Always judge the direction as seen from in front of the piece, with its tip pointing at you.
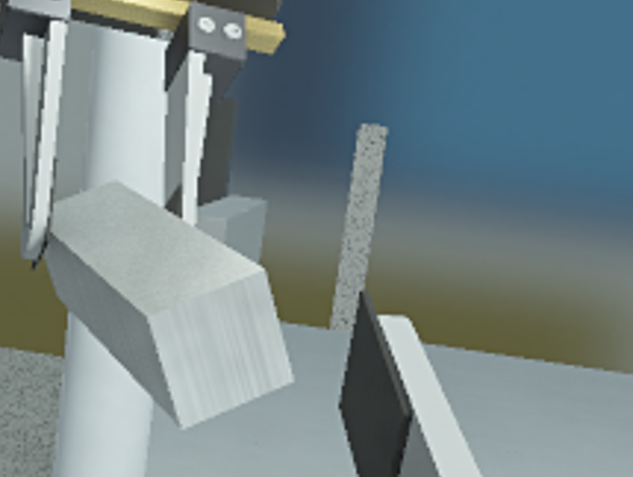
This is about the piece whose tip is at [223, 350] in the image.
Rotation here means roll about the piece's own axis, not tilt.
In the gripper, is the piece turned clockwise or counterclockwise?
Counterclockwise
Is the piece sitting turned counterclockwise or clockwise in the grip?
Counterclockwise
